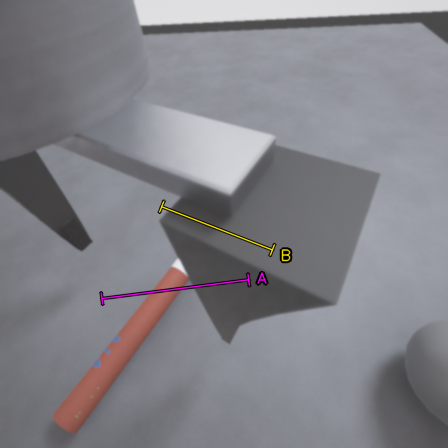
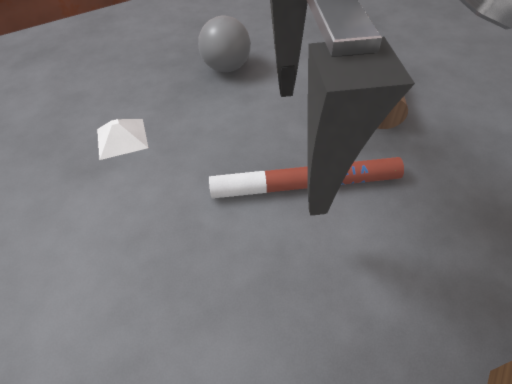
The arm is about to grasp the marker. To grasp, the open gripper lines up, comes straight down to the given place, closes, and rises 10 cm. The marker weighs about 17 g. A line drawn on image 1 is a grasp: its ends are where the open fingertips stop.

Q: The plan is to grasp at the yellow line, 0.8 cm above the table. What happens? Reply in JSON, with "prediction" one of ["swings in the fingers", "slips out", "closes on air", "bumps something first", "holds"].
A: {"prediction": "closes on air"}
